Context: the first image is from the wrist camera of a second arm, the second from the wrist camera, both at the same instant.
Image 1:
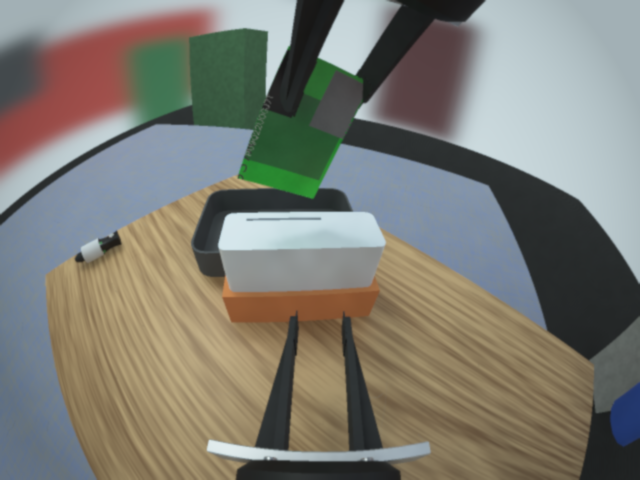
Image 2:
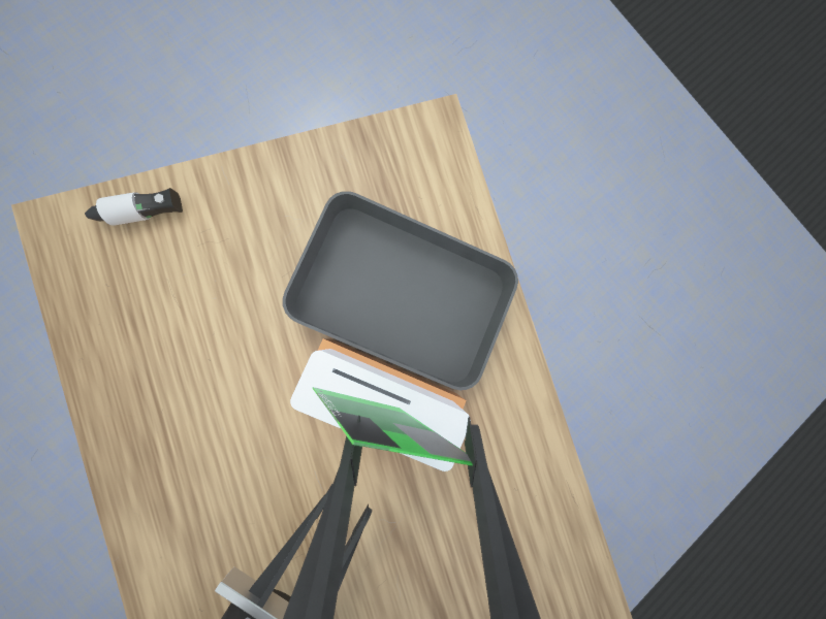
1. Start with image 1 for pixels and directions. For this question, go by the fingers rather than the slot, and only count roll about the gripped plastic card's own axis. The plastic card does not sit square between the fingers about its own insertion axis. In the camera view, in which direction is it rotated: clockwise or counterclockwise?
Clockwise
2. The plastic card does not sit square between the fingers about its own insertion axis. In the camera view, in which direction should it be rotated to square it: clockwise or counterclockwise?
Counterclockwise
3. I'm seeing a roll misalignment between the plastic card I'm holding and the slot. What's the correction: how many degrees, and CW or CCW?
5.8° CW
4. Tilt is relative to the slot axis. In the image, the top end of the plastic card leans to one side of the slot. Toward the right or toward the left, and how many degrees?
Toward the right, 20.2°
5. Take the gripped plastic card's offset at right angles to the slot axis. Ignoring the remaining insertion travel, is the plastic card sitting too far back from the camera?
No.
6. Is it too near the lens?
Yes
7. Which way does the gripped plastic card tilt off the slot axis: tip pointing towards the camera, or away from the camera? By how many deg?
towards, 3.9°
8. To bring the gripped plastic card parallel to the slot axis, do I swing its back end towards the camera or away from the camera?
towards
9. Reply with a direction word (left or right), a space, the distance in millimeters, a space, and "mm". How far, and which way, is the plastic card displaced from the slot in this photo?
left 5.0 mm
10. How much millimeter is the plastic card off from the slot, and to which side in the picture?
5.0 mm to the left
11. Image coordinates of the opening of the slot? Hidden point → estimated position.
[284, 218]
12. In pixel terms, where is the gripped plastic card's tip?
[276, 188]
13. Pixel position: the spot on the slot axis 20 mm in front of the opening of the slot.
[284, 195]
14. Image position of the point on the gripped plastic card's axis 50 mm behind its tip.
[306, 118]
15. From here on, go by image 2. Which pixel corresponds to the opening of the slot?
[371, 386]
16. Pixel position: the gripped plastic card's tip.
[358, 398]
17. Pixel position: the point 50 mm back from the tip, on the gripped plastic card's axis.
[389, 424]
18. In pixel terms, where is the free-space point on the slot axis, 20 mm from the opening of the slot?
[370, 391]
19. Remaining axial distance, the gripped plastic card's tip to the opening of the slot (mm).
28.9 mm
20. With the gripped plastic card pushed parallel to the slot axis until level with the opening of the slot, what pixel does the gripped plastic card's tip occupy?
[361, 391]
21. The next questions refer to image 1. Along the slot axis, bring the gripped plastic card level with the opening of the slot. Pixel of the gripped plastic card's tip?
[277, 223]
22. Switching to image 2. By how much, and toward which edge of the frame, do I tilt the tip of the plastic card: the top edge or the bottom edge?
4.5° toward the bottom edge
